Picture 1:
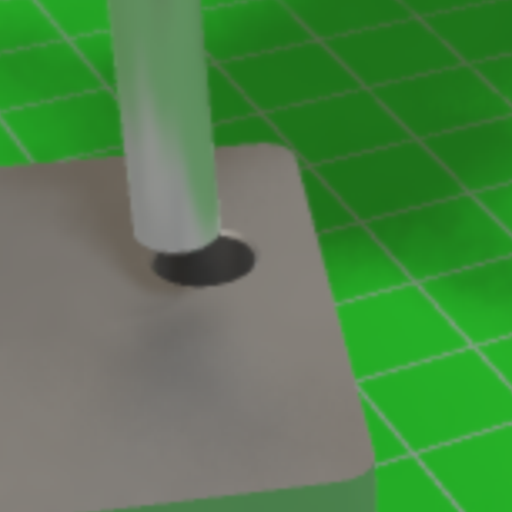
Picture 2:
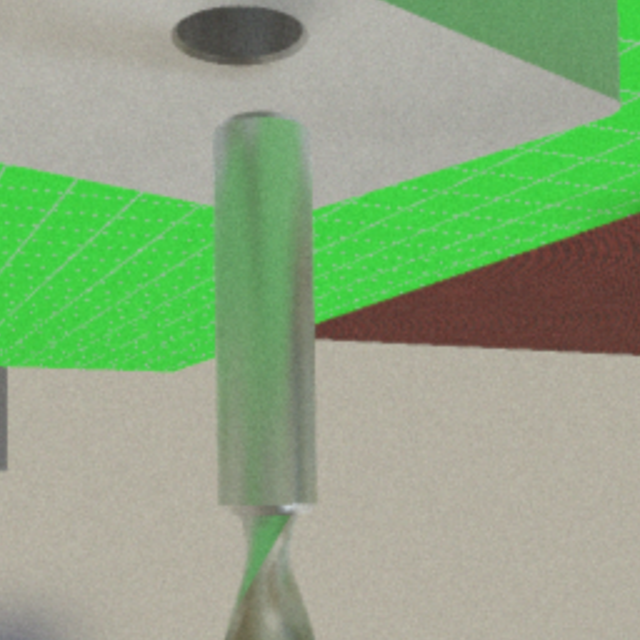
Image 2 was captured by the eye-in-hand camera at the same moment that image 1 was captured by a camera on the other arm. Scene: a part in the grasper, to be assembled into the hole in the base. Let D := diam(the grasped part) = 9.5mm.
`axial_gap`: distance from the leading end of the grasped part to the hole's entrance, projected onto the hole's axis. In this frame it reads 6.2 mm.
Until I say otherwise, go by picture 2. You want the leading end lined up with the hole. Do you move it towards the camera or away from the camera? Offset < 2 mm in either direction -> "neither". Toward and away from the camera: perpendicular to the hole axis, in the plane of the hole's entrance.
Towards
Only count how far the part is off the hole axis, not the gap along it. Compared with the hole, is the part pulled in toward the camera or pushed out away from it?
Pushed out
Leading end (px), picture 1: (178, 236)
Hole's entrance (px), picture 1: (204, 256)
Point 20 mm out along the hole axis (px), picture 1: (189, 105)
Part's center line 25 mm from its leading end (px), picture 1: (157, 37)
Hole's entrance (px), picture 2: (239, 37)
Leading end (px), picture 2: (261, 125)
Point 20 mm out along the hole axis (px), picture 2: (243, 253)
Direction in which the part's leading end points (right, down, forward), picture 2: [-0.02, -1.00, 0.04]
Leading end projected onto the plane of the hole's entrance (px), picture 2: (260, 61)
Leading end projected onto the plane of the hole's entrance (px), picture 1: (182, 282)
